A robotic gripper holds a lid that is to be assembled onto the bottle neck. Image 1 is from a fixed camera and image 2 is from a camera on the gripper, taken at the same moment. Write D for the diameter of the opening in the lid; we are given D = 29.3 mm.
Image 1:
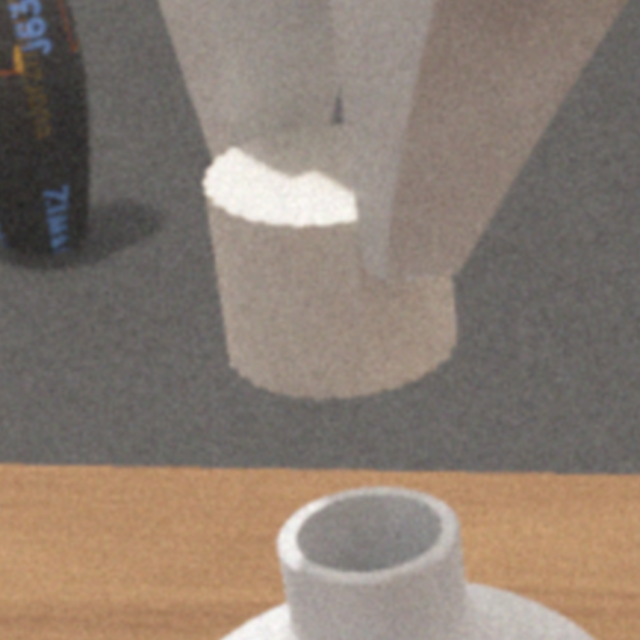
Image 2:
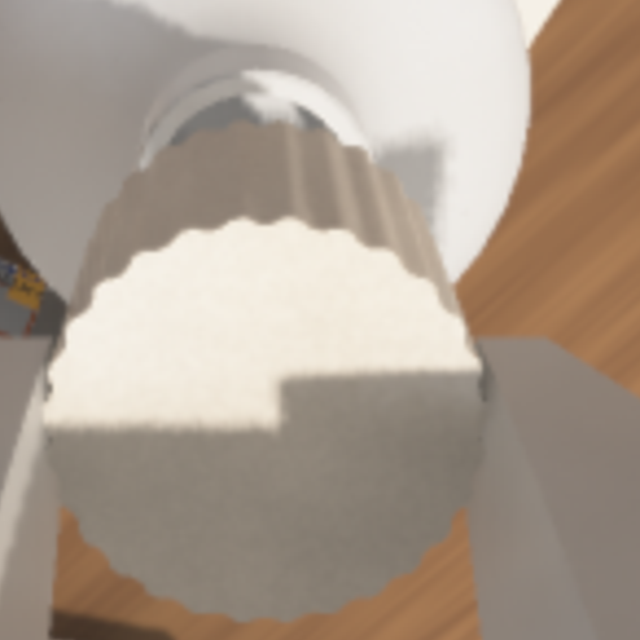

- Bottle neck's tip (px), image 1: (369, 532)
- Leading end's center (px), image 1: (343, 342)
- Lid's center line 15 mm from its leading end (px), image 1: (332, 254)
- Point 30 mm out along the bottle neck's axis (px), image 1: (348, 365)
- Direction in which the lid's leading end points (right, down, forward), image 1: [0.01, 0.83, 0.56]
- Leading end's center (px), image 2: (261, 301)
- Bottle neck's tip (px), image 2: (254, 196)
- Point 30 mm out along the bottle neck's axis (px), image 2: (258, 288)
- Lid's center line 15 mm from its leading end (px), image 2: (263, 365)
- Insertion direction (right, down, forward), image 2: [0.00, -0.46, 0.89]
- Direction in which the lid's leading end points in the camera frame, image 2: [0.01, -0.46, 0.89]
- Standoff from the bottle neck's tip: 34 mm
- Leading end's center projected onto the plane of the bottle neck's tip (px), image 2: (256, 195)
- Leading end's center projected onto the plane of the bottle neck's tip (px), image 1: (367, 531)
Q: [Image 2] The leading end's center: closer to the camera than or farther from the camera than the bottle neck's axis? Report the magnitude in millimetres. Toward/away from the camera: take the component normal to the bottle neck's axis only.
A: 0 mm
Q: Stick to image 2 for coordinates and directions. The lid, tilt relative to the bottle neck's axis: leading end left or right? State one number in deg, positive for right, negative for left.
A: 0.3
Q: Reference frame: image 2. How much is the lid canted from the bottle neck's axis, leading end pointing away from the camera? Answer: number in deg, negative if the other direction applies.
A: 0.0
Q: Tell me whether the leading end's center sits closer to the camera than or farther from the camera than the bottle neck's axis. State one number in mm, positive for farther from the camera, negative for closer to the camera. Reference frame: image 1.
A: 0
